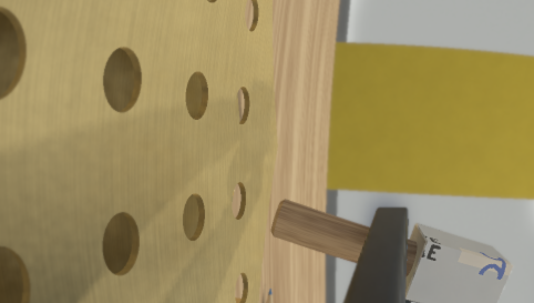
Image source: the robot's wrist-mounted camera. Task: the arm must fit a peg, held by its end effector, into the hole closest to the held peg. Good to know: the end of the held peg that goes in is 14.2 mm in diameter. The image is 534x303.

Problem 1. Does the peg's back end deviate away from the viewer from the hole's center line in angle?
yes
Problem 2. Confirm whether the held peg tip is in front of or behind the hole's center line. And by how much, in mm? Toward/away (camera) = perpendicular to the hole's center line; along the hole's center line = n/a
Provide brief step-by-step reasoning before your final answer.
Tip at [275, 216], hole at [239, 200]
Gap along the axis ≈ 17.9 mm
Pushed straight in, it lands at [230, 212]
Its miss has a component of 7.6 px toward the viewer
Scale that way ≈ 1.02 px/mm
Offset = 7.6 / 1.02 = 7.5 mm
So: in front, 7.5 mm
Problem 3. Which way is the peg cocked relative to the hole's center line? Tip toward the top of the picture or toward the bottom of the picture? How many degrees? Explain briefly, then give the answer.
Tip at [275, 216]
50 mm back along its center line: [406, 258]
If it were straight, that would be at [416, 225]
The difference has a component of 34.6 px toward the bottom of the picture
At about 2.78 px/mm, that's 34.6 / 2.78 = 12.4 mm
Its back end leans asin(12.4 / 50) = 14° that way, so its tip points toward the top of the picture
So: up, 14 degrees
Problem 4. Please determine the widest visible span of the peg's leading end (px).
32 px
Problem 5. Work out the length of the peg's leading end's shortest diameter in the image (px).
3 px
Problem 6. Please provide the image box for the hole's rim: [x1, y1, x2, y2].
[231, 182, 246, 219]
